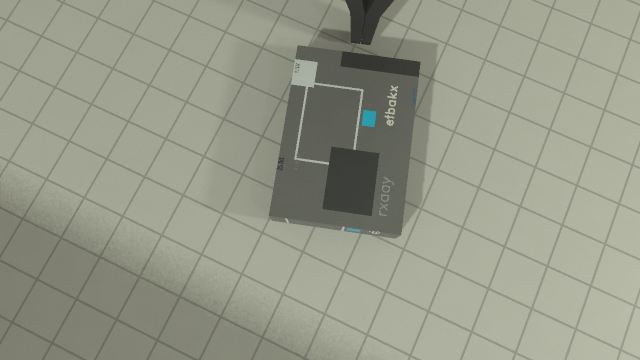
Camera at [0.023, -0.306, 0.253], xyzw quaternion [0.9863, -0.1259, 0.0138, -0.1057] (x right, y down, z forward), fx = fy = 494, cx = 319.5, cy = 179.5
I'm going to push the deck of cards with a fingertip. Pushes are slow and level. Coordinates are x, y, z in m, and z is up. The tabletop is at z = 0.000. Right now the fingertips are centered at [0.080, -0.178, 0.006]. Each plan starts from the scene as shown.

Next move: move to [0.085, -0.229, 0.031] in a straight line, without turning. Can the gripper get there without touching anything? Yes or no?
No

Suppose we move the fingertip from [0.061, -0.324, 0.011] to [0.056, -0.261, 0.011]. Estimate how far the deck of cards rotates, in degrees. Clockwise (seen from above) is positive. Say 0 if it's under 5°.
0

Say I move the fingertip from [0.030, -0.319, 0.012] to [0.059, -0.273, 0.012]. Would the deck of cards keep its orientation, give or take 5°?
No

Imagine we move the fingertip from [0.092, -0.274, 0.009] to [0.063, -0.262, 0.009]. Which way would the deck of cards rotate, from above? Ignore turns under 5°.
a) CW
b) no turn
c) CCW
a

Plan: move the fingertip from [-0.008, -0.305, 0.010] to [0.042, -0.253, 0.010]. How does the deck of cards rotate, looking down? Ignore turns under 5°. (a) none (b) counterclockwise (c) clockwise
a

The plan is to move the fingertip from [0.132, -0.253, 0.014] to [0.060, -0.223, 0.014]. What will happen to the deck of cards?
It slides, and turns counterclockwise by about 20° (seen from above).

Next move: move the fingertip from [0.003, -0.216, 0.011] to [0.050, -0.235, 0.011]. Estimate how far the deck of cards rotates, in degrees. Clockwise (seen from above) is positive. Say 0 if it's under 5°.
0

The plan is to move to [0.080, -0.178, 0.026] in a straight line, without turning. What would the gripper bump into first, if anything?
Nothing

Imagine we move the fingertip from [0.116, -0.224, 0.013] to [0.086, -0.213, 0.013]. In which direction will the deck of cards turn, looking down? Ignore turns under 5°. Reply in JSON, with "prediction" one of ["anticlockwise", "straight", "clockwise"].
{"prediction": "anticlockwise"}

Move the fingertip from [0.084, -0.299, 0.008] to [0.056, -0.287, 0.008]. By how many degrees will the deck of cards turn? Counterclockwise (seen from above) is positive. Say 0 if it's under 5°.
-14
